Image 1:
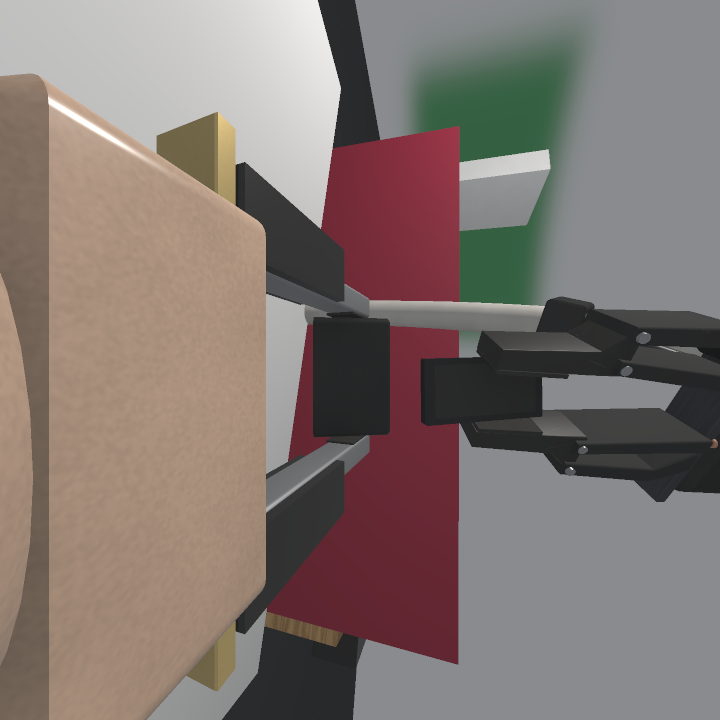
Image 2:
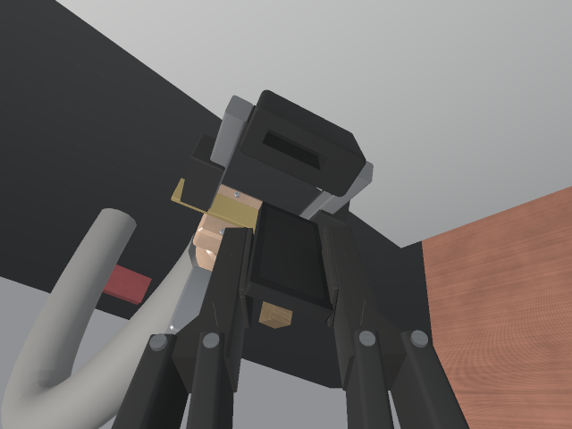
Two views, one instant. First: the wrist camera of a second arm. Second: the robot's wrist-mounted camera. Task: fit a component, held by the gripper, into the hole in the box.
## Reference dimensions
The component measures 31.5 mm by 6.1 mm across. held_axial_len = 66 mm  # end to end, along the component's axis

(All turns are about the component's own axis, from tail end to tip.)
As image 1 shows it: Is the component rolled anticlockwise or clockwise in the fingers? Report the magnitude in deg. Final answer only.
25 deg anticlockwise
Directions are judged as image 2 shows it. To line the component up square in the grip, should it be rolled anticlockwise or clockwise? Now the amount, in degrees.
25 deg anticlockwise
